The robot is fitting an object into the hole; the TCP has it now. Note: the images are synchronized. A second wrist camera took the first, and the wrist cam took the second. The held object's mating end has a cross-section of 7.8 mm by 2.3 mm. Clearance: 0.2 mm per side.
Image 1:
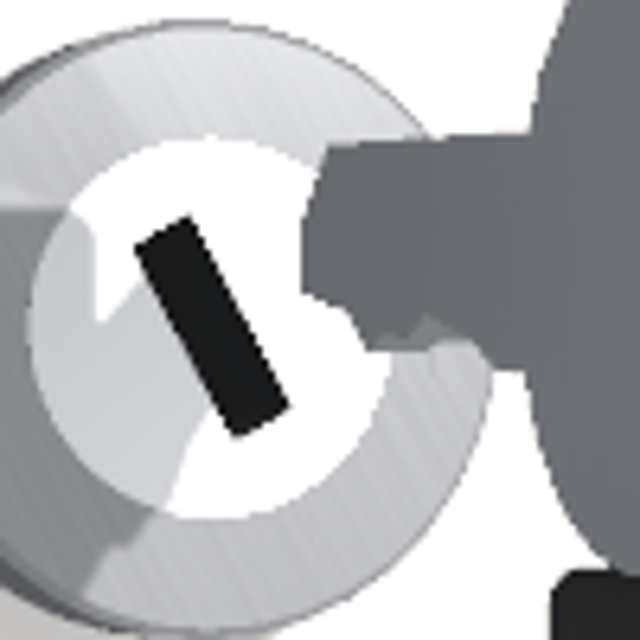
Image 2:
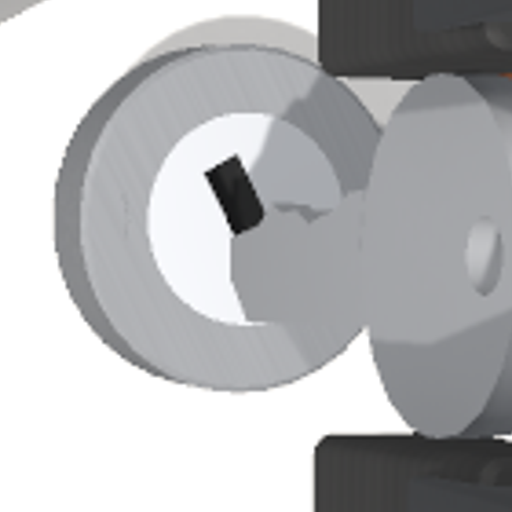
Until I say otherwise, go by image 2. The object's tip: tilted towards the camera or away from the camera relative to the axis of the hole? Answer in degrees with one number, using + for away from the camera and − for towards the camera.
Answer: 1.5

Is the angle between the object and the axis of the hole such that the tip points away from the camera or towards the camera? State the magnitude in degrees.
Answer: away, 1.5 deg

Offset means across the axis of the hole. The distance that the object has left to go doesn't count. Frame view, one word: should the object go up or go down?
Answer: up

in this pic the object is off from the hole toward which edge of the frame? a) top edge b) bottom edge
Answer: b

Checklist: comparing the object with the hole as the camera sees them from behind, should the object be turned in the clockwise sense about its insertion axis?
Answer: No

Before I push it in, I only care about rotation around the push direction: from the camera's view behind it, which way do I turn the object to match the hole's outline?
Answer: Counterclockwise

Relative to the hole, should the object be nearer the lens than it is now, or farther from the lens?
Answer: Farther

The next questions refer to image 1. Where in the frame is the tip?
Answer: (328, 257)

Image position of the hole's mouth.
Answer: (211, 328)

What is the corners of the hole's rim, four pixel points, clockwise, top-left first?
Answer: (128, 246), (189, 211), (294, 408), (233, 444)

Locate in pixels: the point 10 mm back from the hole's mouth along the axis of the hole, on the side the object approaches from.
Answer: (299, 318)

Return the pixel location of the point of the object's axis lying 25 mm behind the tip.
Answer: (610, 255)

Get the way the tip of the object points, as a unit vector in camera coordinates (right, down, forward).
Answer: [-0.36, 0.00, 0.93]

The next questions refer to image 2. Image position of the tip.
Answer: (246, 257)

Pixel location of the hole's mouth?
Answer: (247, 219)

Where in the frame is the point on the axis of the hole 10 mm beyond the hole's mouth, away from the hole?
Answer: (310, 223)

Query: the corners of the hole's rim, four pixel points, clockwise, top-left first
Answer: (203, 172), (237, 153), (290, 264), (257, 284)

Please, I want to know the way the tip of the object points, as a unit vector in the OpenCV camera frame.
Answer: [-0.36, 0.00, 0.93]

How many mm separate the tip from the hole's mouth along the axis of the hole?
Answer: 5.9 mm

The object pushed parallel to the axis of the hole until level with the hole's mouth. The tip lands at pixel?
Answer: (211, 254)

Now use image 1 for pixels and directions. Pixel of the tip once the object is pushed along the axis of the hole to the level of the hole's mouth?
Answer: (275, 265)
